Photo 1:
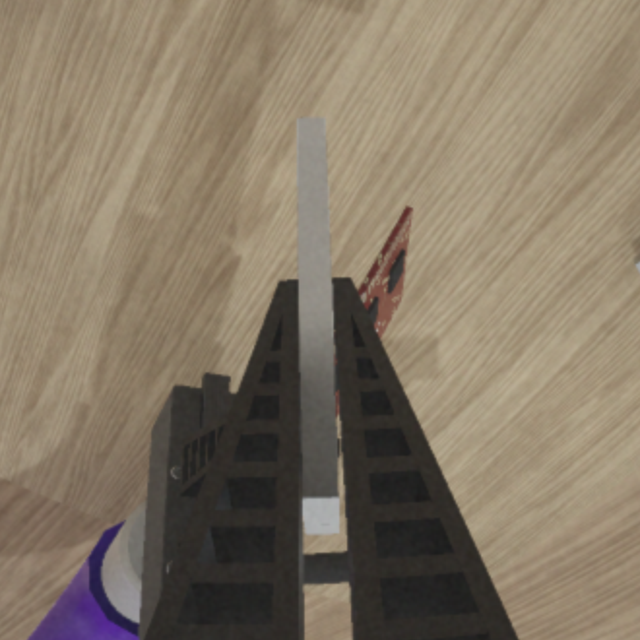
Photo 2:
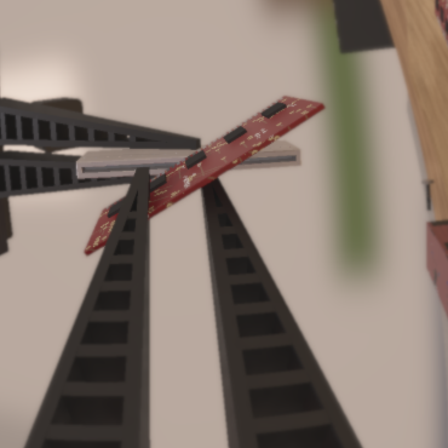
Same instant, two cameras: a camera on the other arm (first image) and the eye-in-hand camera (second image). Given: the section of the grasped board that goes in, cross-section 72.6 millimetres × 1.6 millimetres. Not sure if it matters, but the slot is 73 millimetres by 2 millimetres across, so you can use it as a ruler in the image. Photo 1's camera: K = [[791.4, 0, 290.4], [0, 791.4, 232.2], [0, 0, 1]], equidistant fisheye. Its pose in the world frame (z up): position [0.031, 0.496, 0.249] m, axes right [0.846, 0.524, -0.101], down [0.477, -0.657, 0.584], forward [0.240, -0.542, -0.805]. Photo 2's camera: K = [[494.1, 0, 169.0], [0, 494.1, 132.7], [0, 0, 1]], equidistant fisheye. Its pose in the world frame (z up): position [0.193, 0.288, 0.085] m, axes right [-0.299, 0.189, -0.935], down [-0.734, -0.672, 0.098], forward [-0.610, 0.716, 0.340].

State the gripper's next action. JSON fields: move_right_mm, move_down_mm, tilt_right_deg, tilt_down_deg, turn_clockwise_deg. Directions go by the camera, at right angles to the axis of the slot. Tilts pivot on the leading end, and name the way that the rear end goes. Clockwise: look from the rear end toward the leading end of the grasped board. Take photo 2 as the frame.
{"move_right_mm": -1.4, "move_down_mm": 3.3, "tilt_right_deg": 0, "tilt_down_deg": 0, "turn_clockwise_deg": 29}
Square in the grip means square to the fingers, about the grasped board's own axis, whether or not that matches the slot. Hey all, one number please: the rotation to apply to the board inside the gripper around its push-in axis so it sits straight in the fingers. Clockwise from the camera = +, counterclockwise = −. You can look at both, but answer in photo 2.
29°
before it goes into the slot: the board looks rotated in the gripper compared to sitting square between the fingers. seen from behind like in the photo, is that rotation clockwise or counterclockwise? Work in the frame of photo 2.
counterclockwise
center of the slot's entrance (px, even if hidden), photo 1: [318, 344]
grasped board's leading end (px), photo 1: [334, 337]
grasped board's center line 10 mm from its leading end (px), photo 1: [334, 358]
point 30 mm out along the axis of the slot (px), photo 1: [321, 402]
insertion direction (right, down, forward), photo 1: [-0.05, -0.58, -0.82]
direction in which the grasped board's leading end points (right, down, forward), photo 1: [-0.05, -0.57, -0.82]
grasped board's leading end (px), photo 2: [194, 155]
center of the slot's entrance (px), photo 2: [189, 164]
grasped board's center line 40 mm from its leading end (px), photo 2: [203, 181]
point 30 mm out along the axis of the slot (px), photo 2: [194, 184]
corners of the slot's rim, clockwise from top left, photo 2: [85, 167], [292, 155], [292, 161], [85, 172]
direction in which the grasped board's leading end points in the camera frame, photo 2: [-0.01, -0.12, 0.99]
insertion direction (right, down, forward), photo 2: [0.00, -0.12, 0.99]
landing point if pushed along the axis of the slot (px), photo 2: [194, 154]
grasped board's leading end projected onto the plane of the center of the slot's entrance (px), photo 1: [334, 336]
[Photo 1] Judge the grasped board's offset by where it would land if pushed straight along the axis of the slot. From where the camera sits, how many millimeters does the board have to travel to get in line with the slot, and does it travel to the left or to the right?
3 mm, to the left
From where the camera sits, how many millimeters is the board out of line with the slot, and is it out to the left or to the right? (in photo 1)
3 mm, to the right
